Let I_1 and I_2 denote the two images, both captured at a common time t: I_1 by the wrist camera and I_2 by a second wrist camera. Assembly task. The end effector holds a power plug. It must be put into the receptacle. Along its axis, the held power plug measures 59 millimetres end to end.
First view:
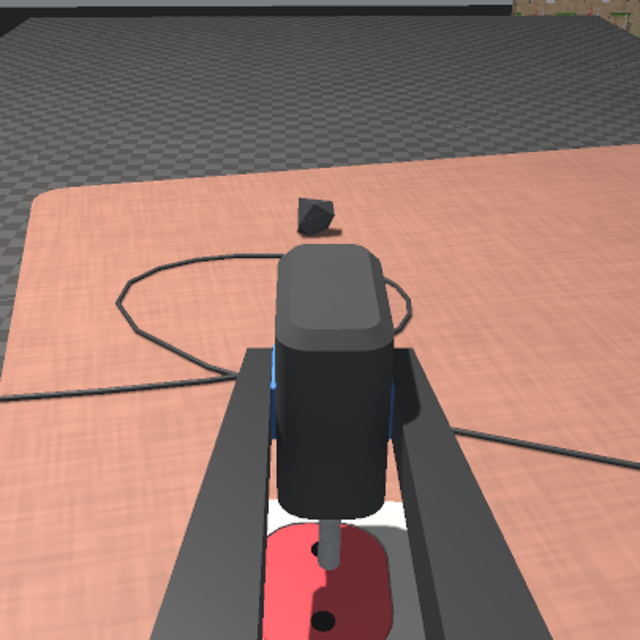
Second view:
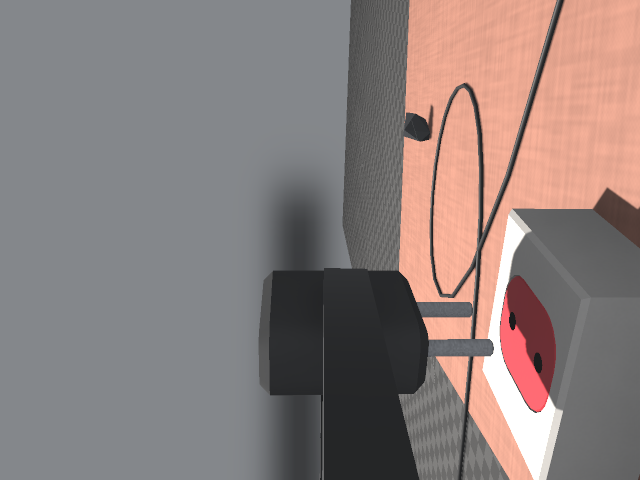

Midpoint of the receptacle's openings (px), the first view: [322, 583]
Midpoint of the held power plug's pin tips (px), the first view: [327, 529]
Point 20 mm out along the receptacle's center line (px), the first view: [323, 510]
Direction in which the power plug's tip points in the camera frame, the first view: [0.00, 0.90, 0.44]
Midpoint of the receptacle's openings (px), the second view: [524, 340]
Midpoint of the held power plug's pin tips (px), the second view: [480, 327]
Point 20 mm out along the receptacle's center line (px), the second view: [449, 341]
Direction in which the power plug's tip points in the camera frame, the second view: [1.00, 0.00, 0.05]
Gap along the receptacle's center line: 10 mm
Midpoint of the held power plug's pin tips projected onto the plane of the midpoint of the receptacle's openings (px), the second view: [518, 327]
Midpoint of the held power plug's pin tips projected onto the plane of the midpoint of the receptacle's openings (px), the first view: [326, 564]
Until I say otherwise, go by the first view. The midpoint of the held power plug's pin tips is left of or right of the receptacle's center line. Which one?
Right
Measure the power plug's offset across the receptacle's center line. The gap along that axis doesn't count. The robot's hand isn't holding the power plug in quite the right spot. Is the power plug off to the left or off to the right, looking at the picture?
It's off to the right.
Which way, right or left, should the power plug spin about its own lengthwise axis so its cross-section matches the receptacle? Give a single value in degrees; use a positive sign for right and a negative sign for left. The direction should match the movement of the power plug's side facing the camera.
-1
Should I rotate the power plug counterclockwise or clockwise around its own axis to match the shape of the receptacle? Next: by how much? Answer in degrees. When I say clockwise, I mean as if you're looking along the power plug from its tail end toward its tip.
Clockwise, 1 degree
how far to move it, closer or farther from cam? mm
closer, 5 mm
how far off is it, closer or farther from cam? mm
farther, 5 mm
